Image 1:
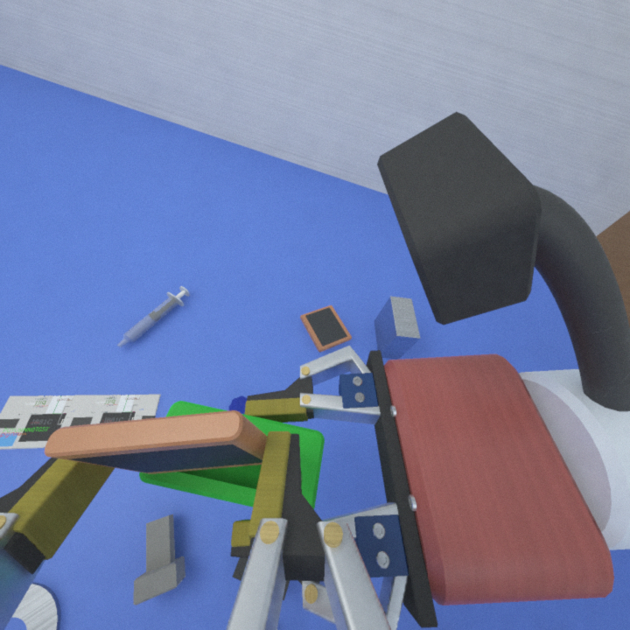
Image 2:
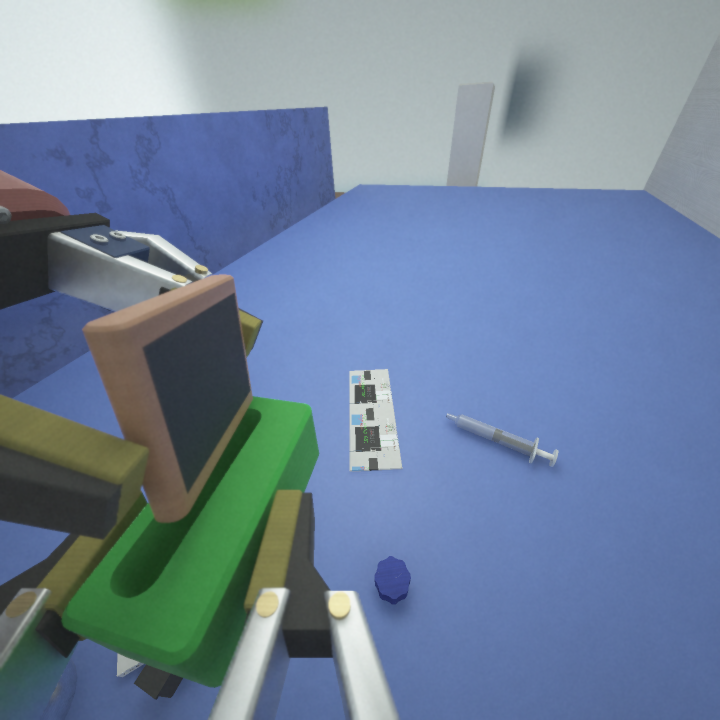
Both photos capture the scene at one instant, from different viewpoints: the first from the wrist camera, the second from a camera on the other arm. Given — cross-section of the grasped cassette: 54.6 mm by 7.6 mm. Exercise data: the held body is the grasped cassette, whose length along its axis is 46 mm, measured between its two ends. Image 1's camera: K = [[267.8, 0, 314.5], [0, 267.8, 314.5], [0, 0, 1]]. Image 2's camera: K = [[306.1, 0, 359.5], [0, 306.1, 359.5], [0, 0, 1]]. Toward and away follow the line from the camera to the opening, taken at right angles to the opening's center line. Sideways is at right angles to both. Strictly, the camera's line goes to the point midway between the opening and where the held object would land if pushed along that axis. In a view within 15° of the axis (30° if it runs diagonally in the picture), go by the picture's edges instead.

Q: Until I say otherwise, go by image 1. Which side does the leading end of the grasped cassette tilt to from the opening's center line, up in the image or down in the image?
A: down

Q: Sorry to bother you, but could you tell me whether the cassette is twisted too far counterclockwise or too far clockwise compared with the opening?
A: Counterclockwise

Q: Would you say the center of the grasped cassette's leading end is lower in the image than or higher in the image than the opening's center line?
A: higher

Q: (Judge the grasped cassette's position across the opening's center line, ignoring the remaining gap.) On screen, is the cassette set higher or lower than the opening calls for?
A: higher

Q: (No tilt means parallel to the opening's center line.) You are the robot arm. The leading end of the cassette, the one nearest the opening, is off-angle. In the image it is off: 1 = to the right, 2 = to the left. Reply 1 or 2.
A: 1

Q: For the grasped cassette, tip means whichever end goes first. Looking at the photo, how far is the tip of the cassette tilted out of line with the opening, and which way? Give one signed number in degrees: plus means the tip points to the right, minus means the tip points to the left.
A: 12.0°

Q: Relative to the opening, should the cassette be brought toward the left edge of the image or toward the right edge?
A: It should be brought toward the right edge.

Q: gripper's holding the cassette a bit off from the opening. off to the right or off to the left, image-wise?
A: to the left

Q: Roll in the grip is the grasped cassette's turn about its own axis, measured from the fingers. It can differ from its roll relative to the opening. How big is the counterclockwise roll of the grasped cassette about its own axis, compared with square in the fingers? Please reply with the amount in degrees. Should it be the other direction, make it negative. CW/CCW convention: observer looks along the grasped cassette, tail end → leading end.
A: 4.5
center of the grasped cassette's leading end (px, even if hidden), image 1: (212, 458)
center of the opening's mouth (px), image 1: (234, 467)
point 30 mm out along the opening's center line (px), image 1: (220, 459)
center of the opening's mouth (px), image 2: (202, 478)
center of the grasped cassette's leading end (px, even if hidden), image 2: (216, 443)
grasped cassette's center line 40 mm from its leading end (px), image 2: (186, 316)
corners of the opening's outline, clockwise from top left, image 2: (237, 406), (266, 411), (142, 602), (99, 589)
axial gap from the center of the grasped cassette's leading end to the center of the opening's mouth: 6.0 mm
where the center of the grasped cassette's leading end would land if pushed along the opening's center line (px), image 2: (222, 456)
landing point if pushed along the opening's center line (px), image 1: (215, 459)
